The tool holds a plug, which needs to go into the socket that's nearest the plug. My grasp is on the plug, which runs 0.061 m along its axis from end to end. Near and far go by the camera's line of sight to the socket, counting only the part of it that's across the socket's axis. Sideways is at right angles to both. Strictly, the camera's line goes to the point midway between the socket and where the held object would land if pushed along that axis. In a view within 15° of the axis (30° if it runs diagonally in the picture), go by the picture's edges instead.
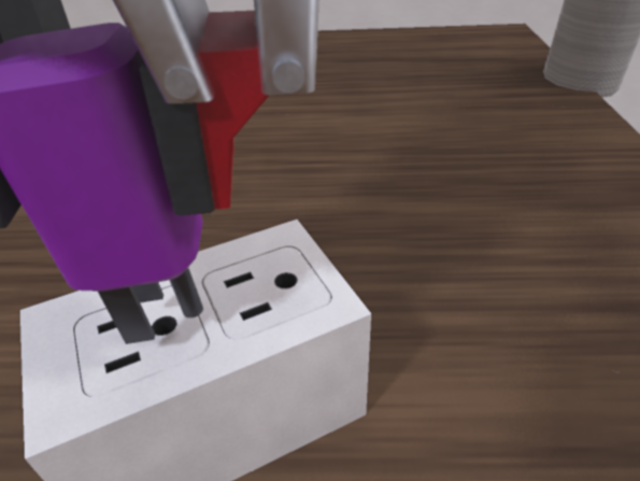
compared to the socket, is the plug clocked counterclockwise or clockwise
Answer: clockwise
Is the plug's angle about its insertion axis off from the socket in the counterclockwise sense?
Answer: No.
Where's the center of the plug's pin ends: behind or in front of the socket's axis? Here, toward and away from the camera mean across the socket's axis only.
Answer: In front
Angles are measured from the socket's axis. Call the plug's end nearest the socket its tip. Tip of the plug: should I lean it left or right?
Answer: Left.
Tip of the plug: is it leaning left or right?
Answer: Right.
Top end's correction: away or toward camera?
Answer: toward
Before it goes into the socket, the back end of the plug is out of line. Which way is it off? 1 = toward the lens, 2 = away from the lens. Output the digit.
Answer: 2
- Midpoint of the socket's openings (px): (140, 334)
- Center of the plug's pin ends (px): (168, 316)
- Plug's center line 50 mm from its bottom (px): (78, 109)
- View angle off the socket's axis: 44.1 degrees
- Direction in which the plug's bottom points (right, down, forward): [0.12, 0.79, 0.60]
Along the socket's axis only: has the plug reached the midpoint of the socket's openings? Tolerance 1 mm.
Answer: No
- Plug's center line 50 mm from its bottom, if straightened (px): (98, 112)
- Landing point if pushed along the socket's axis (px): (175, 336)
